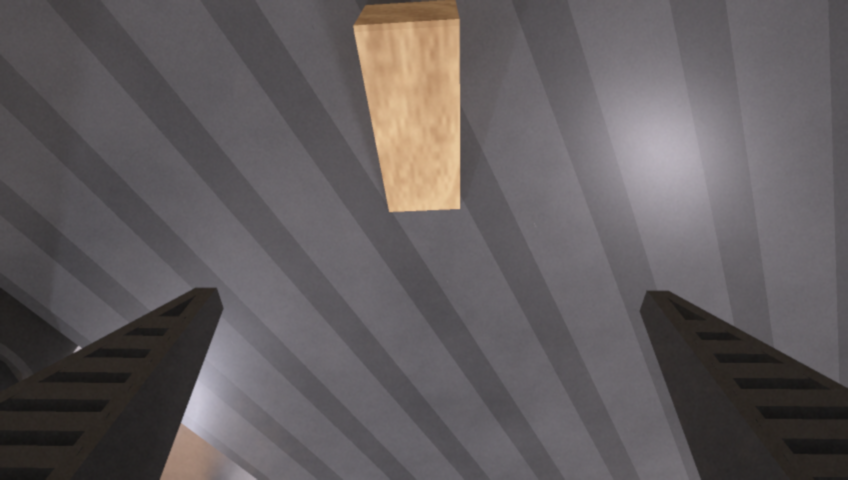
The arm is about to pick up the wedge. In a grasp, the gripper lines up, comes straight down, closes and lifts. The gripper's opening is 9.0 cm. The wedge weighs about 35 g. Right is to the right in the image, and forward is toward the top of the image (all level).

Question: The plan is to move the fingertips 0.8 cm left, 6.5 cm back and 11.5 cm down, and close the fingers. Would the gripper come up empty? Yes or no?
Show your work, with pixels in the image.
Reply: Open fingertips: (322, 235) and (507, 236)
Their height above the table: 0.8 cm
Way in: clear.
Between the pads: nothing. They close 2.2 cm to the side of it.
Answer: Yes
